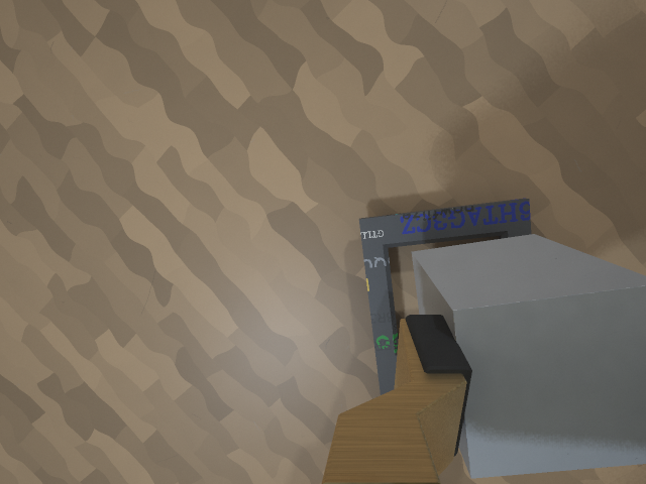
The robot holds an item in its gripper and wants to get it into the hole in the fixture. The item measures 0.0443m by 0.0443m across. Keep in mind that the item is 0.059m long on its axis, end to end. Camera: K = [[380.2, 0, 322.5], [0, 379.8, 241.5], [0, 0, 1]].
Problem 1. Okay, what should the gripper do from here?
Swing the item's tail end 4.0° left and 2.4° toward the top of the picture, pivoting on its leading end. Move the item 7.8 mm left and 3.2 mm toward the bottom of the picture. Then guide it straight in.
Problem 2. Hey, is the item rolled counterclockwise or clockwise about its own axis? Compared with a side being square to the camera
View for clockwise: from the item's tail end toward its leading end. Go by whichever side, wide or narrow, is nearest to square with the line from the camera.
Clockwise
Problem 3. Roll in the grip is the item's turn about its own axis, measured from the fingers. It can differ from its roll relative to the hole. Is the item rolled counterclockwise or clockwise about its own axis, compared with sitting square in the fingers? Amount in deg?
9.6° counterclockwise
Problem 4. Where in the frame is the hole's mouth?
[448, 296]
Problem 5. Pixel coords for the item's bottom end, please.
[477, 299]
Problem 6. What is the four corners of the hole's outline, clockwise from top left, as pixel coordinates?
[388, 248], [502, 236], [510, 343], [399, 350]
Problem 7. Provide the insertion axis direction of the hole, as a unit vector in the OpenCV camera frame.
[0.14, -0.16, 0.98]
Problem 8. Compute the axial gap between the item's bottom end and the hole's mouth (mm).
13.5
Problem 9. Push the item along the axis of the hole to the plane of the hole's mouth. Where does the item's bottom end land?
[468, 289]
